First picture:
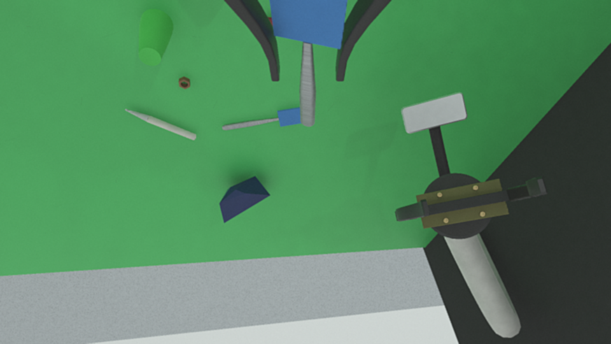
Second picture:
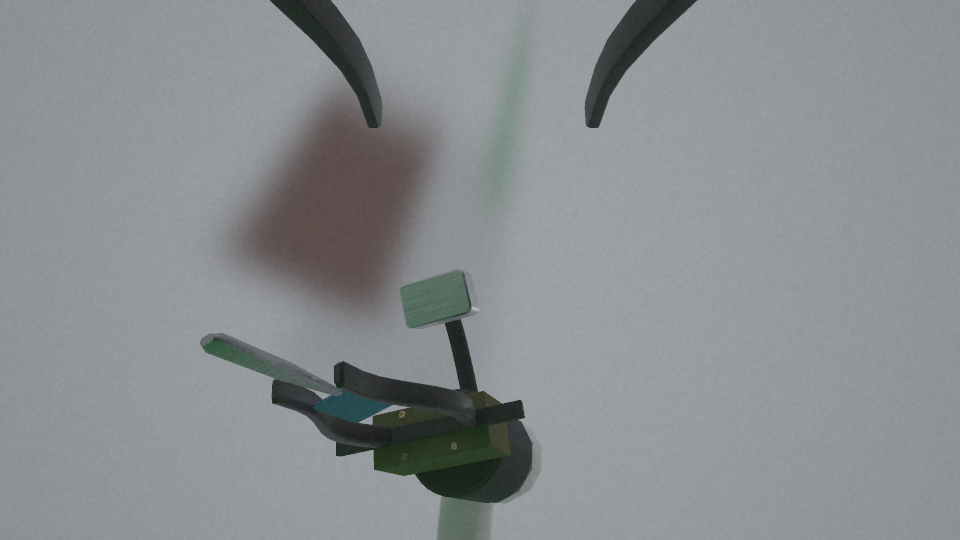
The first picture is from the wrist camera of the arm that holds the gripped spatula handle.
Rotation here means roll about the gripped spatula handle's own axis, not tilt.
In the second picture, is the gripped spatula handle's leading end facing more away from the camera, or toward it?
Toward
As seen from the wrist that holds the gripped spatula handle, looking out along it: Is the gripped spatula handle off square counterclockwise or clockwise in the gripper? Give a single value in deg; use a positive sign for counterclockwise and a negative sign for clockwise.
-14
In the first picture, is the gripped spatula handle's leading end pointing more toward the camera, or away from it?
Away
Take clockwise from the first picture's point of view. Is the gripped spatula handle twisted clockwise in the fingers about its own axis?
Yes
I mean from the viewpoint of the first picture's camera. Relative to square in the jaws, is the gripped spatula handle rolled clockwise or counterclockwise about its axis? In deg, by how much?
14° clockwise
